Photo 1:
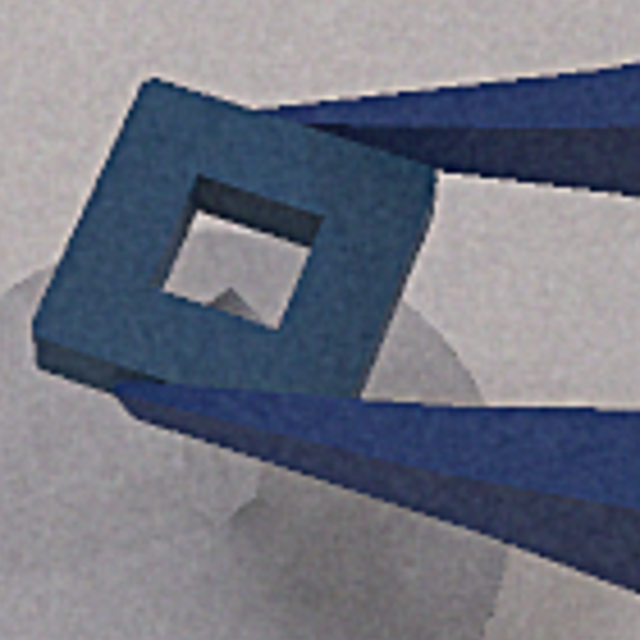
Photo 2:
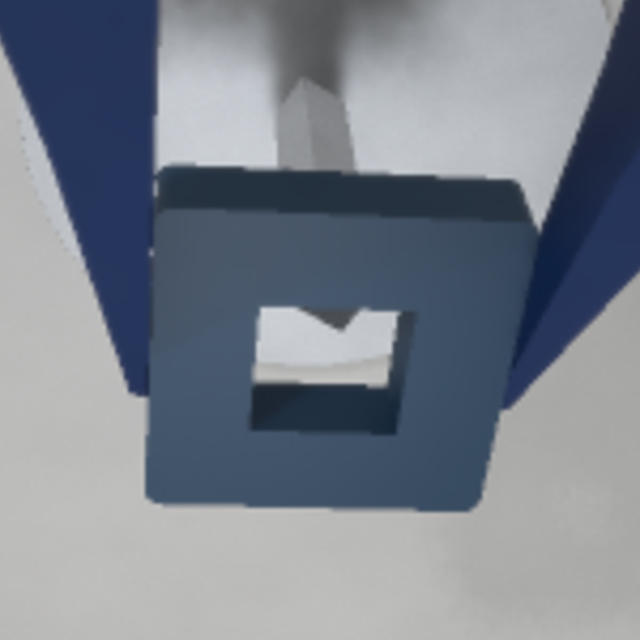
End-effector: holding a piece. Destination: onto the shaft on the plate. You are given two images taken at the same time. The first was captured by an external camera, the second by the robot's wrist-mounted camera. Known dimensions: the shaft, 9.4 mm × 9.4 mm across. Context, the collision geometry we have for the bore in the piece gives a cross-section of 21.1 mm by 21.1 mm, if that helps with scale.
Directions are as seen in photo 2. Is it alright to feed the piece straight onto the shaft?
No. Twist the piece 29 deg clockwise, as seen from its rear end. Then slide it straight on.
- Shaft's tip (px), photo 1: (228, 322)
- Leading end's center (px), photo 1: (236, 286)
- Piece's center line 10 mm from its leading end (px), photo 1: (236, 256)
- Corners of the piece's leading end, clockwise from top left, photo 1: (146, 112), (437, 207), (331, 472), (29, 367)
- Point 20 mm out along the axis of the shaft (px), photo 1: (231, 260)
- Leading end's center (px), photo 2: (323, 324)
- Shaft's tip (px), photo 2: (334, 296)
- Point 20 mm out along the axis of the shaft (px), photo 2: (344, 374)
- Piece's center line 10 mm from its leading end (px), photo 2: (329, 365)
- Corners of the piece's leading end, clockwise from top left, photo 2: (155, 162), (525, 178), (465, 462), (145, 453)
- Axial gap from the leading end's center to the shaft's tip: 8 mm
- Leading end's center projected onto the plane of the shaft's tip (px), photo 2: (319, 294)
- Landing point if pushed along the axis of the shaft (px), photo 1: (234, 311)
